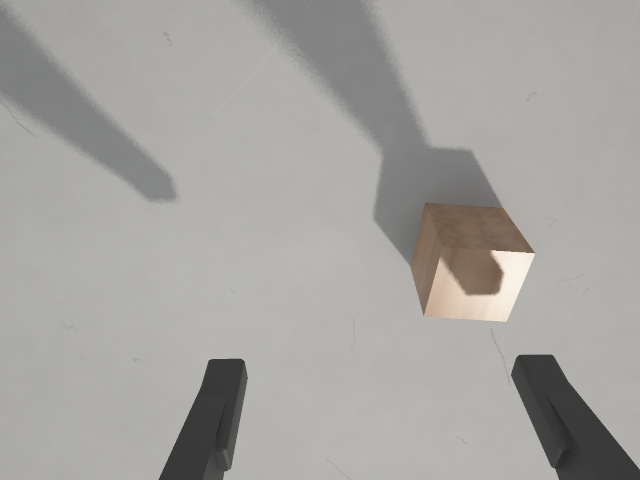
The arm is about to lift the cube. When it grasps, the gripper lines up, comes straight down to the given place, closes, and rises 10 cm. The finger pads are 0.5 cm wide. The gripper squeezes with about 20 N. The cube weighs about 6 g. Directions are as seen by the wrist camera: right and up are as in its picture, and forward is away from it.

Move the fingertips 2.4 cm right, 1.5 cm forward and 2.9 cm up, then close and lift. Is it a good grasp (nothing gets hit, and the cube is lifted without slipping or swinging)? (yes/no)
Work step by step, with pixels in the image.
Open fingertips: [345, 242] and [577, 237]
Their height above the table: 0.7 cm
Way in: clear.
The fingers overlap it by 1.4 cm from their tips.
Width at the pads: 2.1 cm
Once gripped, the pads press on it about 5° from head-on.
Weight: about 6 g
Center of mass: [464, 260], 0.4 cm horizontally from the middle of where it's gripped
The pads can hold that.
Answer: yes

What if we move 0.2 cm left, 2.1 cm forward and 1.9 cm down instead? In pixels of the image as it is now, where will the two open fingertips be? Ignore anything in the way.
[251, 413] and [471, 411]

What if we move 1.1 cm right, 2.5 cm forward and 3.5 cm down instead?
[299, 462] and [512, 460]
